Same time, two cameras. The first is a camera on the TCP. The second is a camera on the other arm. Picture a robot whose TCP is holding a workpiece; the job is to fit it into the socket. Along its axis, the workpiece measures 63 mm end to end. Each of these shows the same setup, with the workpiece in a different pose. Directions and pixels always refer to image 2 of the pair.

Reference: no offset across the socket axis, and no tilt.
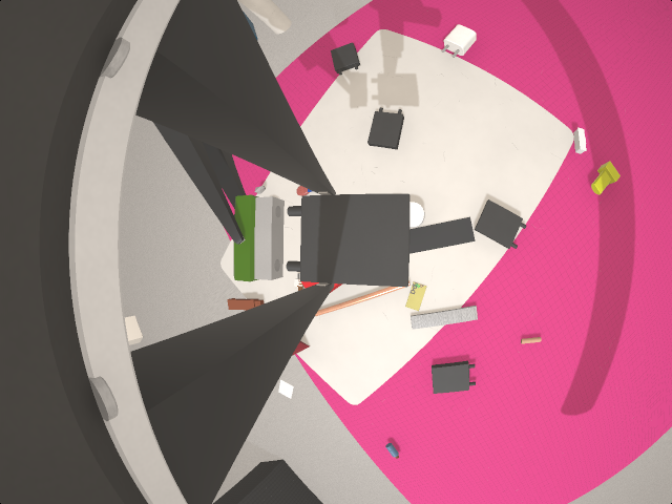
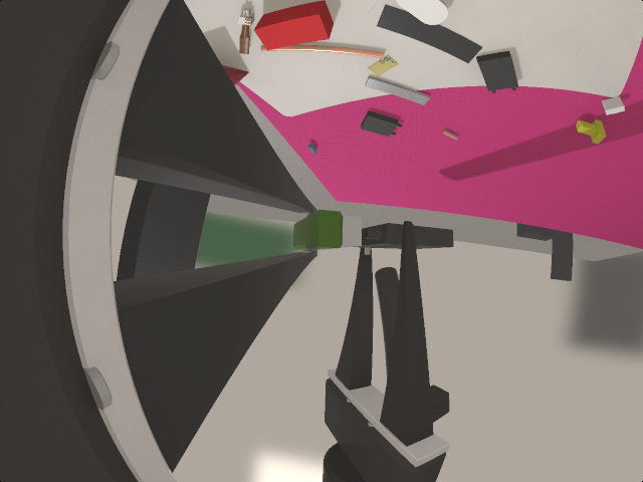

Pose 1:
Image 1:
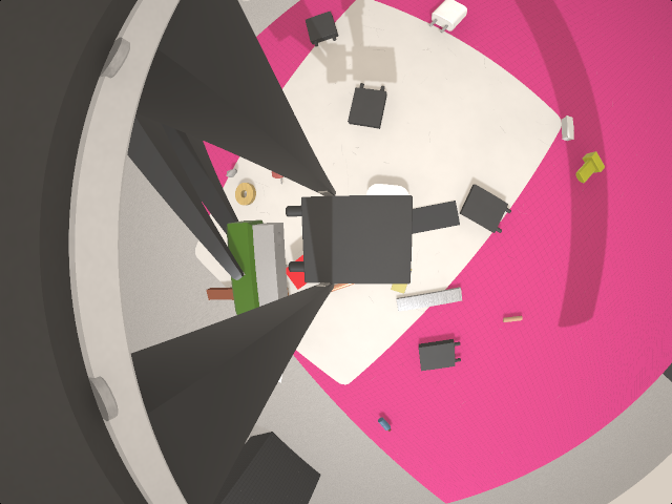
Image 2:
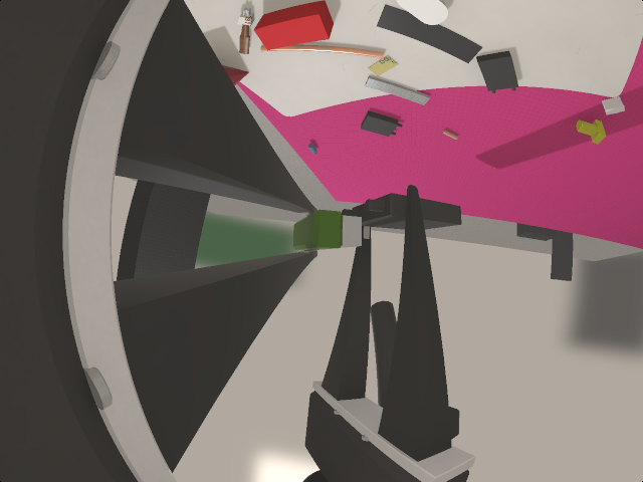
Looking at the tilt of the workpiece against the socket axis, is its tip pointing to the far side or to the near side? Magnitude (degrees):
0 degrees
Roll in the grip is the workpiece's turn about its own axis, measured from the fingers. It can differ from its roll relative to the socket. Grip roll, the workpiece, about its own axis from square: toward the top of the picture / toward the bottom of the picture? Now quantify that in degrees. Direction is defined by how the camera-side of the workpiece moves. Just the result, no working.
9 degrees down
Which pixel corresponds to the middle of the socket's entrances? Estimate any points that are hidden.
(343, 235)
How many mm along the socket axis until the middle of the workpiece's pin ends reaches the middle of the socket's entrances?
0.1 mm
